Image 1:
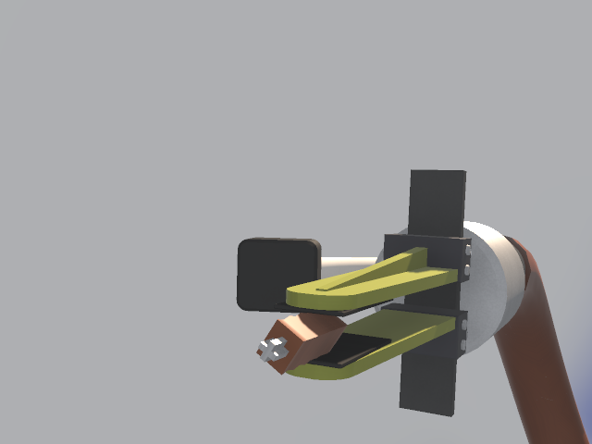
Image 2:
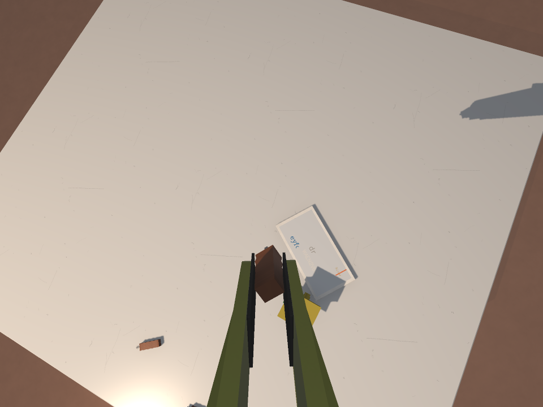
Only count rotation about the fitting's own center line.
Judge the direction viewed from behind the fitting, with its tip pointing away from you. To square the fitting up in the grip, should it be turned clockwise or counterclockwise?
Clockwise

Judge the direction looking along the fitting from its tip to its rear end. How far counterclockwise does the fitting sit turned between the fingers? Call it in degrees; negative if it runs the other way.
-32

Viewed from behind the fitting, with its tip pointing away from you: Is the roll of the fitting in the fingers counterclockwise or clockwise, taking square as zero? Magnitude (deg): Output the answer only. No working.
Counterclockwise, 32°

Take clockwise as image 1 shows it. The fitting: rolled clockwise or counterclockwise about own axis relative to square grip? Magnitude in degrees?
Clockwise, 32°
